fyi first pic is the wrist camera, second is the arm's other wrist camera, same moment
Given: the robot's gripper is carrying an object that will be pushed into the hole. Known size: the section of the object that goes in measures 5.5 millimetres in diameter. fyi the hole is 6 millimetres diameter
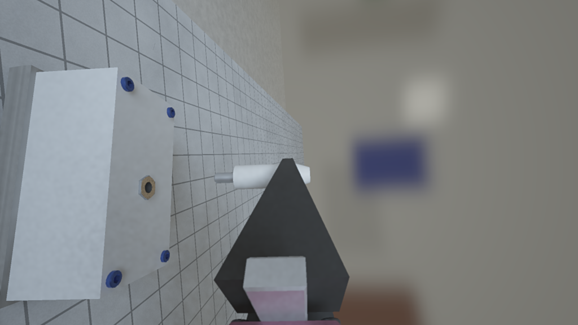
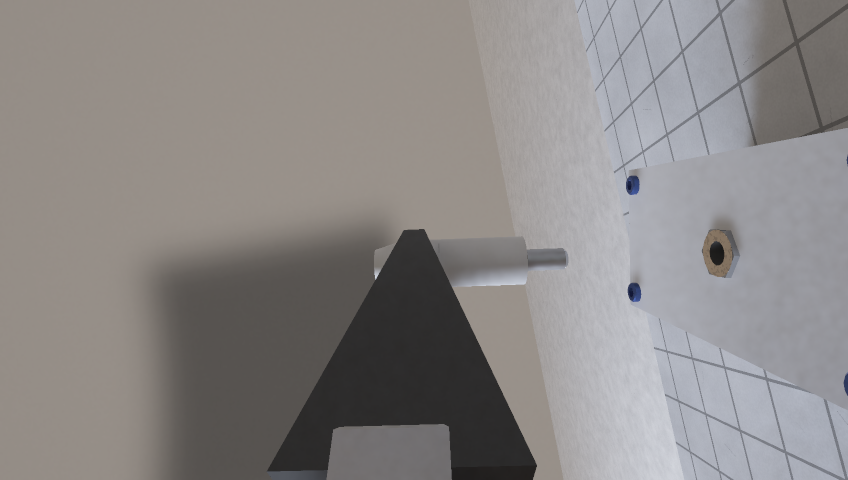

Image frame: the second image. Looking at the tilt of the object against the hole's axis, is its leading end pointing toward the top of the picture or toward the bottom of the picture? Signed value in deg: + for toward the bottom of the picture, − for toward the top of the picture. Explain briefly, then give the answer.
Leading end at (566, 258)
30 mm back along its center line: (448, 262)
If it were straight, that would be at (448, 263)
The difference has a component of 0.5 px toward the top of the picture
At about 3.89 px/mm, that's 0.5 / 3.89 = 0.1 mm
Its back end leans asin(0.1 / 30) = 0° that way
Answer: 0
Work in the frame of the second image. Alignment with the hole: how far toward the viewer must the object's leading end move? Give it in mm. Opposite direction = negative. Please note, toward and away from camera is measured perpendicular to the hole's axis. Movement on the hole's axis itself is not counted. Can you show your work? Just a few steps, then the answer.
The second image: leading end at (566, 258), hole at (716, 253)
The first image: leading end at (215, 178), hole at (148, 187)
Let g be the gap along the axis, d the offset away from the second image's camera, and s the offset downward in the second image
s ≈ -0.2 mm
In the second image it looks 32.3 mm out along the axis: 0.86 g + 0.51 d = 32.3
In the first image it looks -3.5 mm across the axis (down is positive): -1.0 d + 0.06 s = -3.5
Solving: g = 35.5 mm, d = 3.5 mm
Answer: 3.5
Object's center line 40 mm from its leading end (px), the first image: (292, 175)
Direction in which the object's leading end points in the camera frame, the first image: [-1.00, 0.03, 0.03]
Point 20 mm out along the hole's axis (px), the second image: (633, 256)
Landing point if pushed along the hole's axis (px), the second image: (708, 253)
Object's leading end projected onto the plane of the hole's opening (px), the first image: (148, 180)
